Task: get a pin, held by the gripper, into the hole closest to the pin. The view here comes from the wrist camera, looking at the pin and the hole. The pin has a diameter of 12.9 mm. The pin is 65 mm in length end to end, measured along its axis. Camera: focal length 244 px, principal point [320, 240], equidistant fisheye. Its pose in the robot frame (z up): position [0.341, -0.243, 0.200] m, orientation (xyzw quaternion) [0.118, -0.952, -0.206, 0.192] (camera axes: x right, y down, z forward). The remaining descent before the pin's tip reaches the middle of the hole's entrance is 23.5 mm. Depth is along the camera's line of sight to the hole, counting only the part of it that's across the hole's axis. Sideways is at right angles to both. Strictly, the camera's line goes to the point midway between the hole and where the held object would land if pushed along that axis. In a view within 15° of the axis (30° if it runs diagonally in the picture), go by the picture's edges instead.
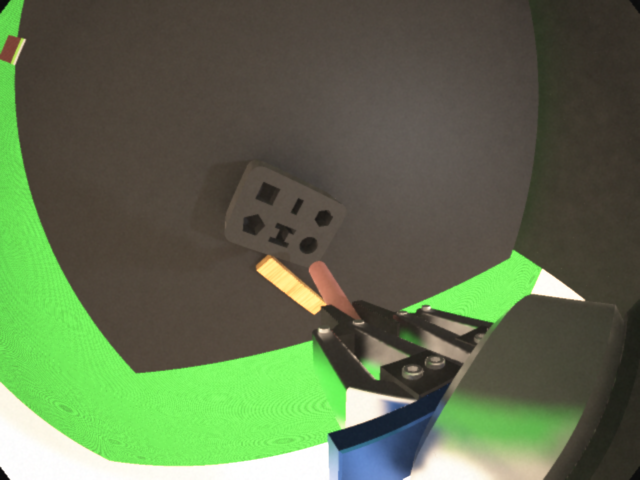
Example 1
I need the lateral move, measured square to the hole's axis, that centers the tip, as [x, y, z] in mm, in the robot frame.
[1.1, -5.9, 0.0]

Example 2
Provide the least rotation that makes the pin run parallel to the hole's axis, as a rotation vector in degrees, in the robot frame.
[0, 0, 0]

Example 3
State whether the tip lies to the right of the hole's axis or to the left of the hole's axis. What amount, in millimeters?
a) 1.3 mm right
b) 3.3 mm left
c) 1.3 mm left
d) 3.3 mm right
b

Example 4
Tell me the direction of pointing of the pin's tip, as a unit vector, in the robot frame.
[0.00, 0.00, -1.00]

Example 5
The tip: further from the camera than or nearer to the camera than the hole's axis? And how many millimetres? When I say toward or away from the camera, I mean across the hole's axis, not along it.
5.0 mm further

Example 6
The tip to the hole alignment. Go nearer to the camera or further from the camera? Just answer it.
nearer

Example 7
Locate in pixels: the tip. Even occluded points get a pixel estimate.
[316, 267]

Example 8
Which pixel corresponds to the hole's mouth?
[308, 245]

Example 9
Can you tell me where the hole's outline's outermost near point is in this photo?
[304, 238]

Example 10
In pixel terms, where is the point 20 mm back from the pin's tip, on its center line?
[326, 283]

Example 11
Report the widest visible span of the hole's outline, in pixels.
19

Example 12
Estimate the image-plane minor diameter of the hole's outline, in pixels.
16

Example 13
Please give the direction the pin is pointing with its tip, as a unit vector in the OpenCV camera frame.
[-0.32, -0.44, 0.84]

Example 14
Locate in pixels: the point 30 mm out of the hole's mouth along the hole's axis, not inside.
[320, 265]

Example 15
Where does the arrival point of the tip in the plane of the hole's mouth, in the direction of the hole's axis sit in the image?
[307, 252]
